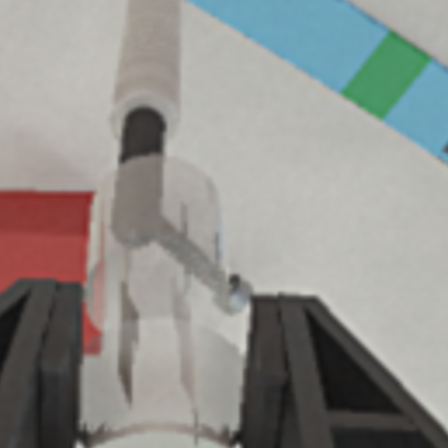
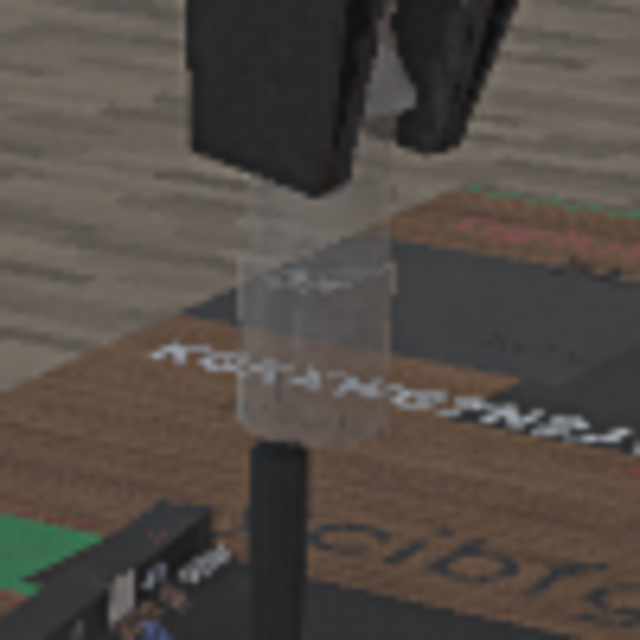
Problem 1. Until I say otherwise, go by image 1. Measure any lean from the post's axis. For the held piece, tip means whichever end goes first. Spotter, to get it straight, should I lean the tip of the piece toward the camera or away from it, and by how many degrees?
Toward the camera, 2°
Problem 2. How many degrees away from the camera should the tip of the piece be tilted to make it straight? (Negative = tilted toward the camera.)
-2°
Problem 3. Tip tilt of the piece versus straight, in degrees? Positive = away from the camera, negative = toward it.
+2°
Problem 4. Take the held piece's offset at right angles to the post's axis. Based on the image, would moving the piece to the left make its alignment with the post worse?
No
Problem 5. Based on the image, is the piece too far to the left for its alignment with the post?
No
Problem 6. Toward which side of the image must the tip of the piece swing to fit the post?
Right
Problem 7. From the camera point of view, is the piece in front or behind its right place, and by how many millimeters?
In front, 5 mm
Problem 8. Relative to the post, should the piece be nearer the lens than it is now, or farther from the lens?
Farther
